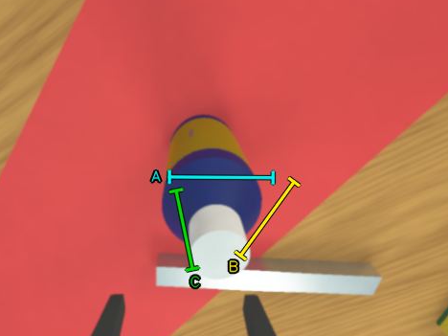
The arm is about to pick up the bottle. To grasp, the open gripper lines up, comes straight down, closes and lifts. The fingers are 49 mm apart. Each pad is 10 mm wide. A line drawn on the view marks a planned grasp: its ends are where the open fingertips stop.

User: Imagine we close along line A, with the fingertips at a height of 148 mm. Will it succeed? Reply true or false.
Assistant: false
